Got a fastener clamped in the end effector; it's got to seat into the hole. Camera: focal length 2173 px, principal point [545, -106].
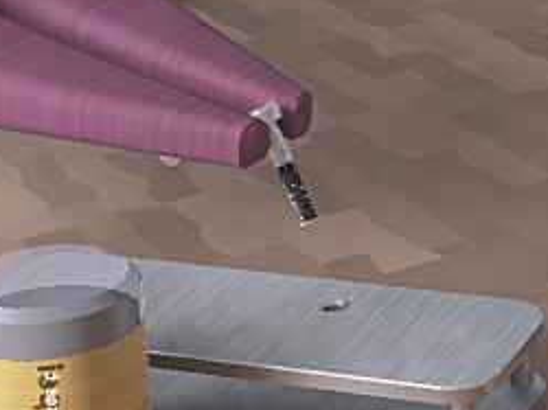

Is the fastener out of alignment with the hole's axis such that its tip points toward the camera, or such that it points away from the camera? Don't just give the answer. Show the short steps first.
If it were straight, the fastener would be seen about 69° from end-on
It's seen about 82° from end-on
Its back end leans 82 - 69 = 13° away from the camera, so its tip points toward the camera
Final answer: toward
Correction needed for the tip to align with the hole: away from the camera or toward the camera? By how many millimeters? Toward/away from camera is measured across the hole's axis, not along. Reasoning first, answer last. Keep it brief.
Tip at [310, 220], hole at [333, 305]
Gap along the axis ≈ 17.7 mm
Pushed straight in, it lands at [314, 304]
Its miss has a component of 1.8 px away from the camera
Scale that way ≈ 1.98 px/mm
Offset = 1.8 / 1.98 = 0.9 mm
Final answer: toward, 0.9 mm
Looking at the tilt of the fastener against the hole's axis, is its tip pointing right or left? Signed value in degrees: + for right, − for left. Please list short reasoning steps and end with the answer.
Tip at [310, 220]
20 mm back along its center line: [268, 128]
If it were straight, that would be at [305, 124]
The difference has a component of 36.8 px left
At about 5.13 px/mm, that's 36.8 / 5.13 = 7.2 mm
Its back end leans asin(7.2 / 20) = 21° that way, so its tip points right
Final answer: 21
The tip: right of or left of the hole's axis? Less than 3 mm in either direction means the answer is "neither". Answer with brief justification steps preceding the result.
Tip at [310, 220], hole at [333, 305]
Gap along the axis ≈ 17.7 mm
Pushed straight in, it lands at [314, 304]
Its miss has a component of 18.9 px left
Scale that way ≈ 5.05 px/mm
Offset = 18.9 / 5.05 = 3.7 mm
Final answer: left
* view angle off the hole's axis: 67 degrees
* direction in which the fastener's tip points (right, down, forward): [0.40, 0.91, 0.05]
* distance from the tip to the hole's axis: 3.8 mm
